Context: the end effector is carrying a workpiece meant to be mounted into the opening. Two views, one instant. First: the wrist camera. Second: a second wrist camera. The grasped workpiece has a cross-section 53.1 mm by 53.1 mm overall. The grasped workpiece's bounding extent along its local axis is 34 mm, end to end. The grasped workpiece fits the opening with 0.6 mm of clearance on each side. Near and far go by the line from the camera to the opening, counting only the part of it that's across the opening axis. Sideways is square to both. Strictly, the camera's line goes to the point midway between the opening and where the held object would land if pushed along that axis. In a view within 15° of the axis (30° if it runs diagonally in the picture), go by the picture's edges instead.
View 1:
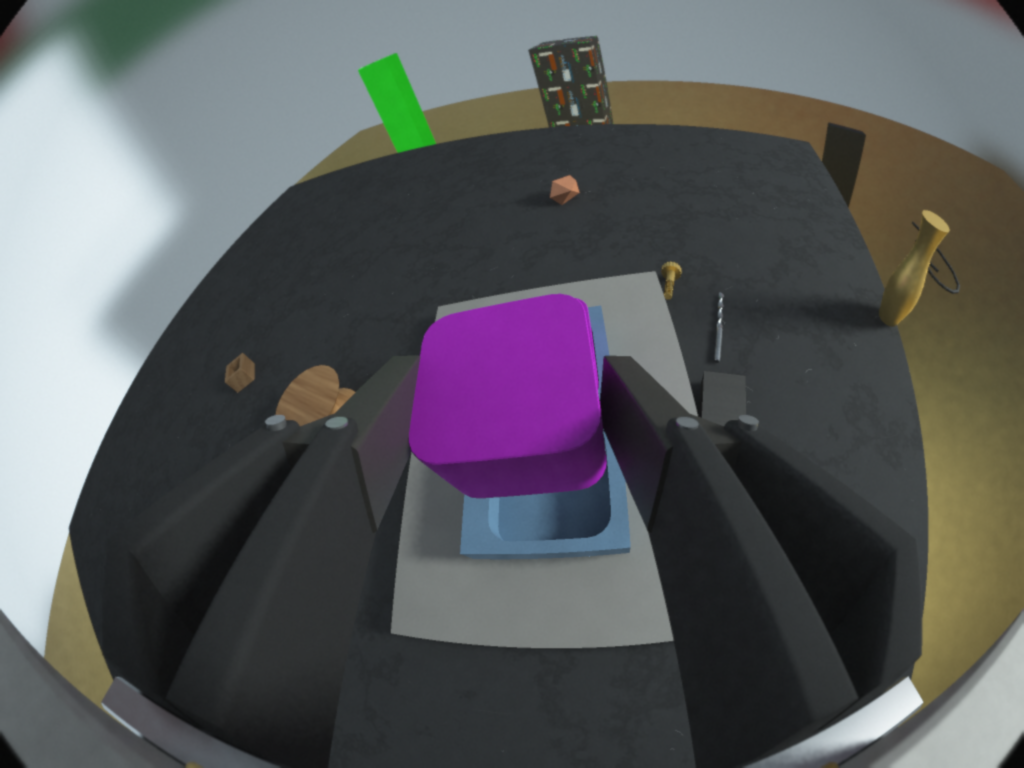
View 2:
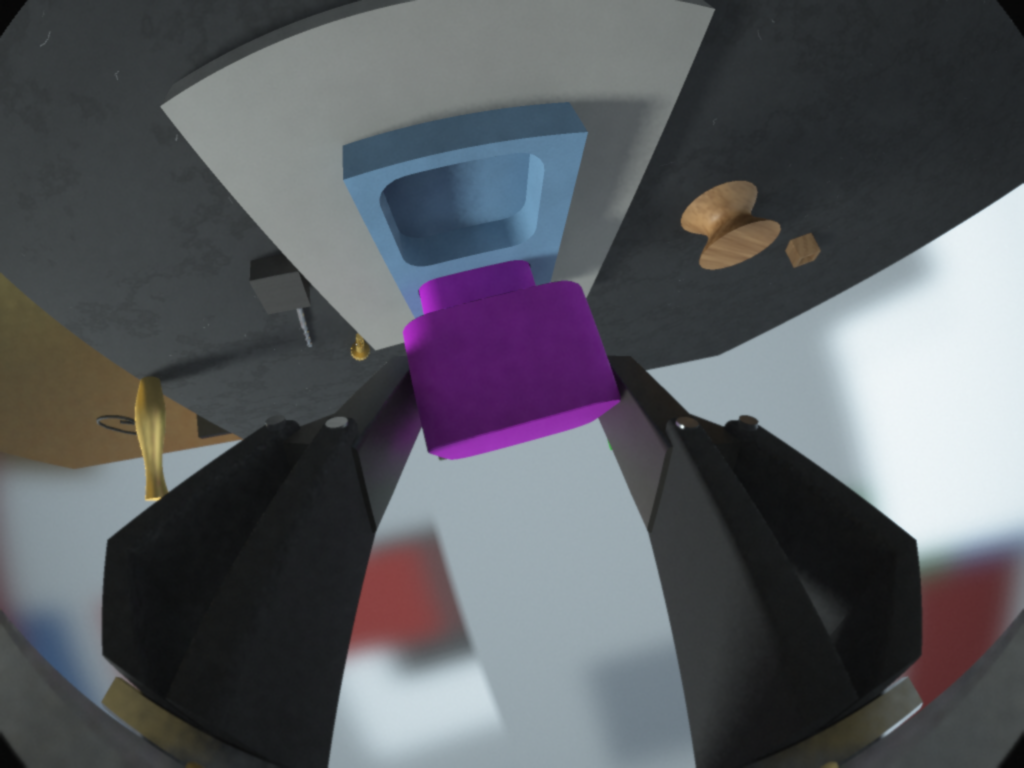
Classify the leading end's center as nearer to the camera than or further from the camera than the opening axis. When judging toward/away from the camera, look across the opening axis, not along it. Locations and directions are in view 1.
Further
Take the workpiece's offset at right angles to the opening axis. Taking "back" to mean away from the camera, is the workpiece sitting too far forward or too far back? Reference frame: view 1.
too far back
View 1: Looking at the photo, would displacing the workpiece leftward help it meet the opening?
Yes
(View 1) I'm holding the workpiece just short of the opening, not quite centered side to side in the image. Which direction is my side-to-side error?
Rightward.
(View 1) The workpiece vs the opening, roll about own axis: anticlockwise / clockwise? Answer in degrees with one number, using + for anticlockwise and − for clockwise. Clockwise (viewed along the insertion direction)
1
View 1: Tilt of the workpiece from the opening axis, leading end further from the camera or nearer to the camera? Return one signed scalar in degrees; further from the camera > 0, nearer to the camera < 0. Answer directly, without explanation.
1
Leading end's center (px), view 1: (526, 423)
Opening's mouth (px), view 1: (547, 480)
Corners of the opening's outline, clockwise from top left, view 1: (492, 432), (603, 420), (612, 535), (487, 541)
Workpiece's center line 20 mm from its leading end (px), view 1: (512, 395)
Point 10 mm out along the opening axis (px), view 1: (543, 473)
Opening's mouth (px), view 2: (466, 216)
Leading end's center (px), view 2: (495, 332)
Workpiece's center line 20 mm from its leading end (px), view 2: (511, 390)
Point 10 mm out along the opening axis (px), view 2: (472, 237)
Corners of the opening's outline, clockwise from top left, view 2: (371, 185), (547, 148), (534, 242), (408, 271)
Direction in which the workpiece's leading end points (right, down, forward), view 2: [-0.26, -0.94, 0.23]
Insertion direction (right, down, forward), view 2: [-0.26, -0.94, 0.21]
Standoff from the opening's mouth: 43.6 mm
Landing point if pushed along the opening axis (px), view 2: (467, 227)
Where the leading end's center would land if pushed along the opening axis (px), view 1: (548, 466)
